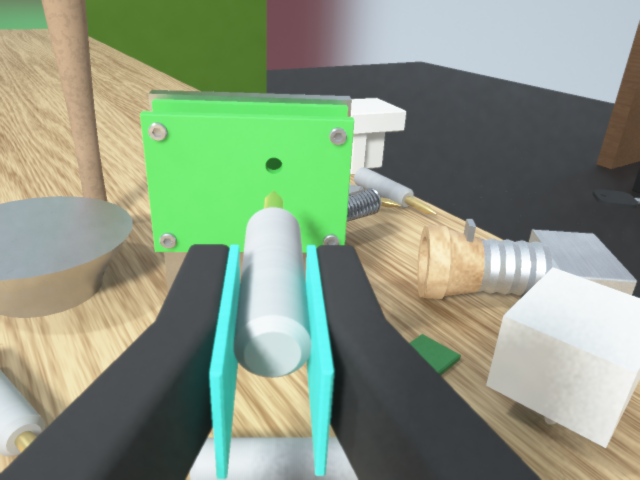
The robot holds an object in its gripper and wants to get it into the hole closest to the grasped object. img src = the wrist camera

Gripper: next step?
It's lined up and straight, so slide it straight in.
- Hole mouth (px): (273, 165)
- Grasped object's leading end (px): (273, 191)
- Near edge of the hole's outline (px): (274, 157)
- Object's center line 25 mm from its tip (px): (273, 226)
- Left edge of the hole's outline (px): (265, 165)
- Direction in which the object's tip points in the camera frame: [-0.08, -0.46, 0.89]
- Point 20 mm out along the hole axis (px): (273, 186)
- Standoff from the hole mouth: 24.5 mm
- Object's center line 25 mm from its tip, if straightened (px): (273, 226)
